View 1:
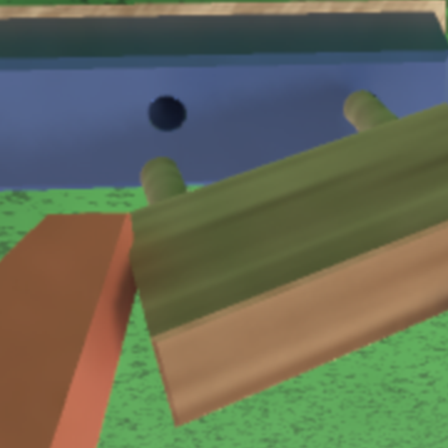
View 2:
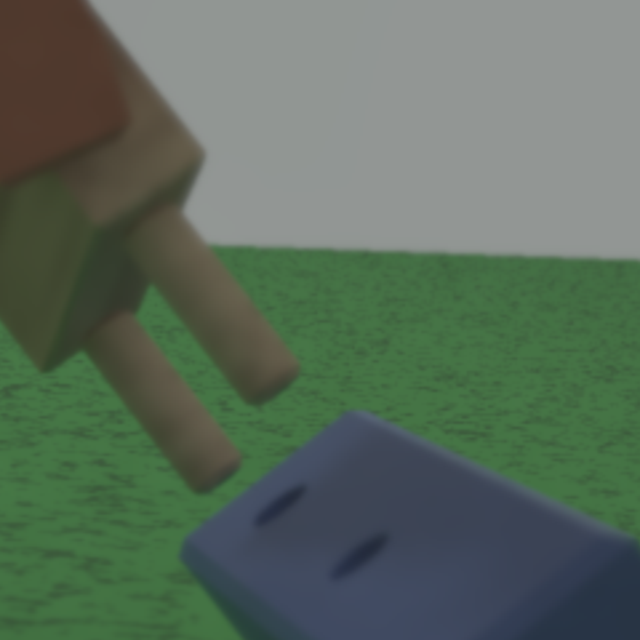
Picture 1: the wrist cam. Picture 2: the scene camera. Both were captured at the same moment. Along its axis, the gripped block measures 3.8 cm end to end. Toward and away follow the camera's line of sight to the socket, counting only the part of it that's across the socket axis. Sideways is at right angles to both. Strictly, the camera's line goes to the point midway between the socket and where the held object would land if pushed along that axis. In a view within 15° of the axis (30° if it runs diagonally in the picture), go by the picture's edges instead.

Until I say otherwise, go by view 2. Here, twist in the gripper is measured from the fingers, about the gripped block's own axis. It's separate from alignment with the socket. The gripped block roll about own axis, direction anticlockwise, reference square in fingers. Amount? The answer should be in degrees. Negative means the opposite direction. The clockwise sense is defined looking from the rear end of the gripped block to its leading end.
10.3
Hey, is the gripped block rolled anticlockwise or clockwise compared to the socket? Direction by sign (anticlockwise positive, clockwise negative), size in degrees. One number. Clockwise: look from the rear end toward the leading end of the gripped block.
10.5
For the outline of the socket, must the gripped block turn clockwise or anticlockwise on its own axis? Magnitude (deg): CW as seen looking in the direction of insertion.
10.5° clockwise
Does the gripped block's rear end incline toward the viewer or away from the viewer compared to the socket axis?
away
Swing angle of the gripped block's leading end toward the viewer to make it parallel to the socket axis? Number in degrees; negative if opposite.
-18.6
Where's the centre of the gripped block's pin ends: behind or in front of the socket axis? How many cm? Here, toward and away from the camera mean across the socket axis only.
0.00 cm
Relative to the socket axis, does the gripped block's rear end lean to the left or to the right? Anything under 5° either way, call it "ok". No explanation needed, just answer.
ok
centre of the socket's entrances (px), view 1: [265, 111]
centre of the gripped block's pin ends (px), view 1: [262, 137]
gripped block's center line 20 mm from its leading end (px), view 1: [310, 208]
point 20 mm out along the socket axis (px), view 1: [256, 174]
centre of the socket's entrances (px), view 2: [316, 529]
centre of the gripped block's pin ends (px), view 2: [249, 438]
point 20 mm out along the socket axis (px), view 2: [156, 319]
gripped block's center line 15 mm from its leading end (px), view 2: [126, 279]
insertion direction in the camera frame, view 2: [0.54, 0.80, 0.26]
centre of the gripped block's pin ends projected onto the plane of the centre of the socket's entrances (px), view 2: [318, 528]
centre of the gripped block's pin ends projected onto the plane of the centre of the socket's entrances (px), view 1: [265, 112]
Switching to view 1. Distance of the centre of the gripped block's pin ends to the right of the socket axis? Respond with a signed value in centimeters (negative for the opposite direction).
0.00
